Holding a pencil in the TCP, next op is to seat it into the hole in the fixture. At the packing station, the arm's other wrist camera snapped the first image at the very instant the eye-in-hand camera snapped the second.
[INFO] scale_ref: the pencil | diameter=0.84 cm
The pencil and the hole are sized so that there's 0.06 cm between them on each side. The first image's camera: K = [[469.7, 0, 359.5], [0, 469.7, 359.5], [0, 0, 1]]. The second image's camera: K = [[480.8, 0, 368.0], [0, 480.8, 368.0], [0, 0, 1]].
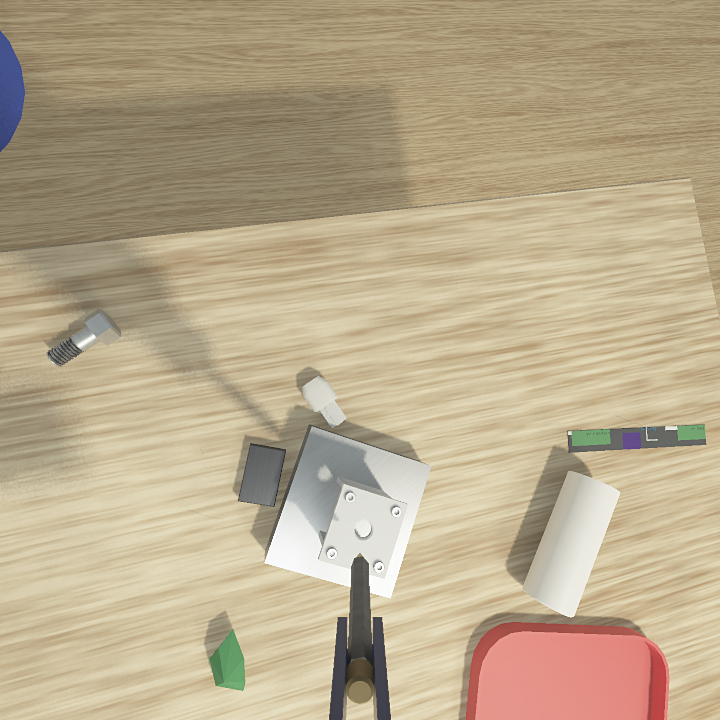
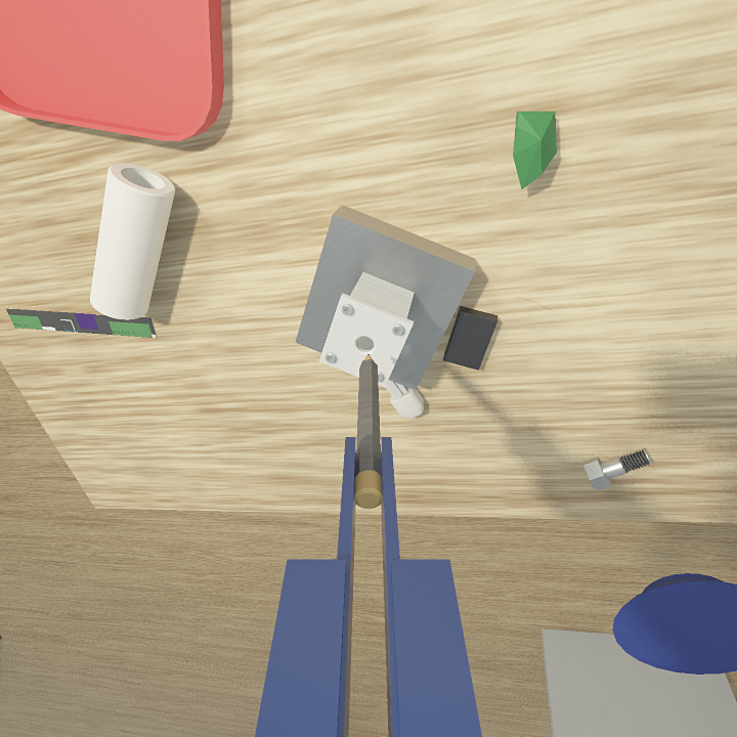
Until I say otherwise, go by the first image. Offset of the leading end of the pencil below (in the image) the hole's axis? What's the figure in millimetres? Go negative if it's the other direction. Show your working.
Leading end at [359, 553], hole at [363, 530]
Gap along the axis ≈ 19.0 mm
Pushed straight in, it lands at [353, 541]
Its miss has a component of 11.3 px down in the image
Scale that way ≈ 1.9 px/mm
Offset = 11.3 / 1.9 = 5.9 mm
Answer: 5.9
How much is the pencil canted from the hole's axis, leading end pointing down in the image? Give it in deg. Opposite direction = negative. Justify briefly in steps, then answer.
Leading end at [359, 553]
50 mm back along its center line: [359, 606]
If it were straight, that would be at [383, 596]
The difference has a component of 9.2 px down in the image
At about 2.63 px/mm, that's 9.2 / 2.63 = 3.5 mm
Its rear end leans asin(3.5 / 50) = 4° that way, so its leading end points up in the image
Answer: -4
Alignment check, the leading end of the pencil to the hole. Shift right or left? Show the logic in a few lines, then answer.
Leading end at [359, 553], hole at [363, 530]
Gap along the axis ≈ 19.0 mm
Pushed straight in, it lands at [353, 541]
Its miss has a component of 10.3 px left
Scale that way ≈ 1.82 px/mm
Offset = 10.3 / 1.82 = 5.7 mm
Answer: right
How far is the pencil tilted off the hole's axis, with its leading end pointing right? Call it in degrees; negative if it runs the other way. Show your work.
Leading end at [359, 553]
50 mm back along its center line: [359, 606]
If it were straight, that would be at [383, 596]
The difference has a component of 23.5 px left
At about 2.5 px/mm, that's 23.5 / 2.5 = 9.4 mm
Its rear end leans asin(9.4 / 50) = 11° that way, so its leading end points right
Answer: 11
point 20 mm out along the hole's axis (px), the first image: [371, 541]
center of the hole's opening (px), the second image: [364, 345]
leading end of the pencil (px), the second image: [368, 354]
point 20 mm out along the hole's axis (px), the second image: [356, 365]
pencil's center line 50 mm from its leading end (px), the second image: [368, 412]
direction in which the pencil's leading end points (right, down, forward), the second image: [0.00, -0.47, 0.88]
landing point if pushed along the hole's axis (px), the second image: [375, 336]
